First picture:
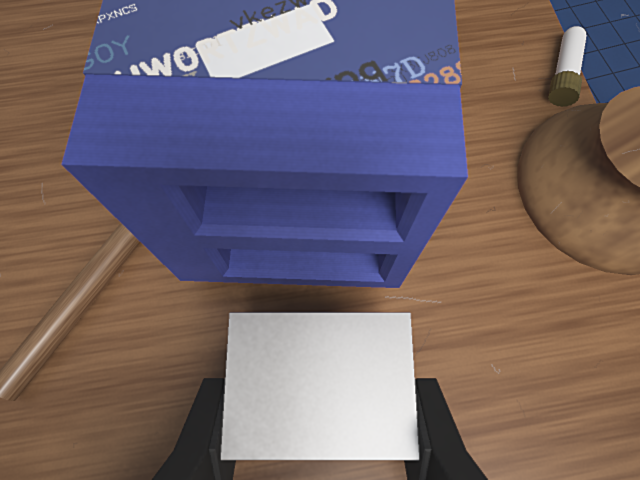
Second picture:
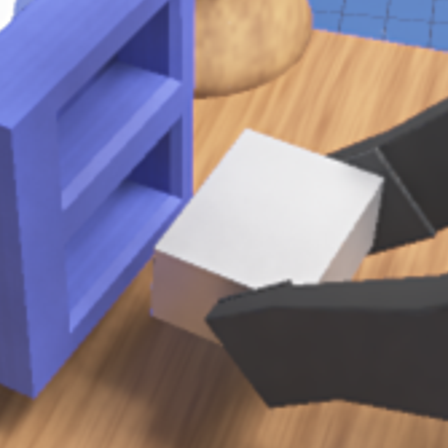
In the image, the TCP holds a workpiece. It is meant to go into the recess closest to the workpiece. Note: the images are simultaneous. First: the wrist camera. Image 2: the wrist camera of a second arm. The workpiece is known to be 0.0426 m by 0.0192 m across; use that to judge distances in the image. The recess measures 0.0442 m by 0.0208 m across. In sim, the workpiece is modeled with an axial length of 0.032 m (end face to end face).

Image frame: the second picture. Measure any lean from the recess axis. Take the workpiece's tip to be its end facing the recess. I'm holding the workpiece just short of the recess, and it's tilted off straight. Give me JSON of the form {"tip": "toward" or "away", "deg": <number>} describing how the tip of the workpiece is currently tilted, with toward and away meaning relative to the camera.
{"tip": "toward", "deg": 3.8}
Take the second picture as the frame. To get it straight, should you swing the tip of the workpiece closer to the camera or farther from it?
farther
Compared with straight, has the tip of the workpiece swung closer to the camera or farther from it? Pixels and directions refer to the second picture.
closer
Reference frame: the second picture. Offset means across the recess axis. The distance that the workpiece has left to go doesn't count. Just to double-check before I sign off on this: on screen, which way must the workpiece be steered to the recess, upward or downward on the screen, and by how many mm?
Downward, 5.5 mm
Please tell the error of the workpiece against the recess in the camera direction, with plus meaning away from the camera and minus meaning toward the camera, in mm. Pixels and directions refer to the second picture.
+2.1 mm
